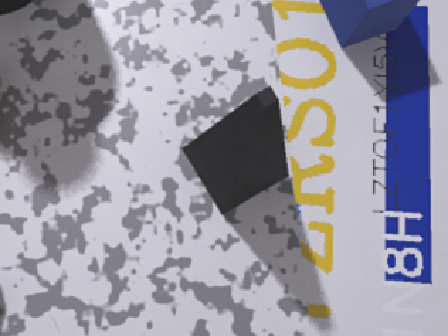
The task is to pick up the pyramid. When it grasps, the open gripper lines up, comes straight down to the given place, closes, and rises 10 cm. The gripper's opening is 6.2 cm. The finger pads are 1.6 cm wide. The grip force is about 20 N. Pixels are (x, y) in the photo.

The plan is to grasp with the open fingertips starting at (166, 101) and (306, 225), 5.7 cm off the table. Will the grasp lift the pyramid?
No.
